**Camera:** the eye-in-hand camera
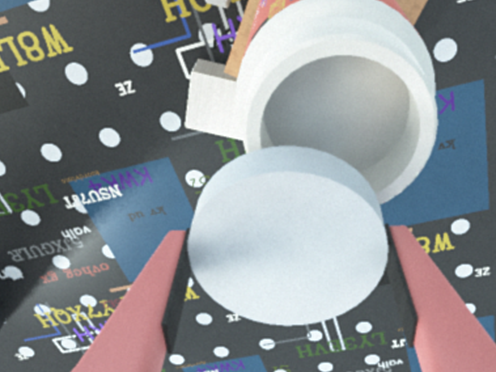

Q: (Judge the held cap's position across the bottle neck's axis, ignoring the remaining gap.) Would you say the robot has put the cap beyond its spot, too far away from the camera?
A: Yes

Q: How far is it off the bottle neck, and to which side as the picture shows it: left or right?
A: 15 mm to the left

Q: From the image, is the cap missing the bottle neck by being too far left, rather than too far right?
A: Yes

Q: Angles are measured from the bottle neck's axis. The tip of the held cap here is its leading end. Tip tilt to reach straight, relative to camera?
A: 2° away from the camera.
